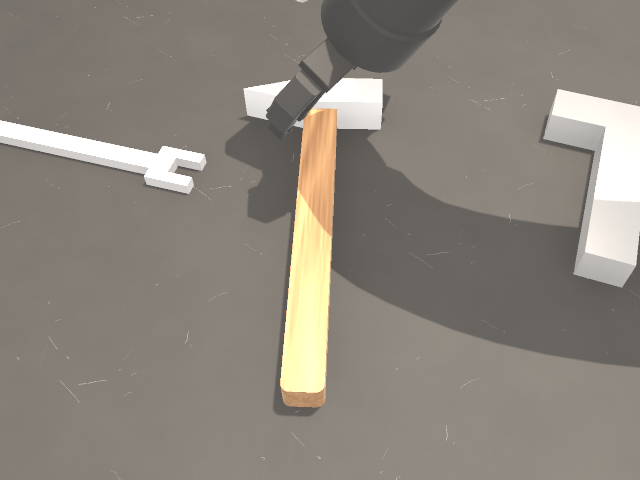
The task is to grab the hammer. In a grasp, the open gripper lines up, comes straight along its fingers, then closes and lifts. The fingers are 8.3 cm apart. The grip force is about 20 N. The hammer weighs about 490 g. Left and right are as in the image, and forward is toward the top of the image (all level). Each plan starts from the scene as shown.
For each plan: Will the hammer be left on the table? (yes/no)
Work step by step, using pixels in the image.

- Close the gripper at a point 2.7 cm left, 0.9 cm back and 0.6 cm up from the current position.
Open fingertips: (239, 130) and (312, 66)
Their height above the table: 3.1 cm
Way in: clear.
Between the pads: nothing. They close 0.2 cm short of it.
Answer: yes

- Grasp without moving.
Open fingertips: (280, 127) and (347, 64)
Their height above the table: 2.6 cm
Way in: clear.
The fingers overlap it by 0.4 cm from their tips.
They meet a corner or a slope.
That's too steep for friction to hold.
Answer: yes
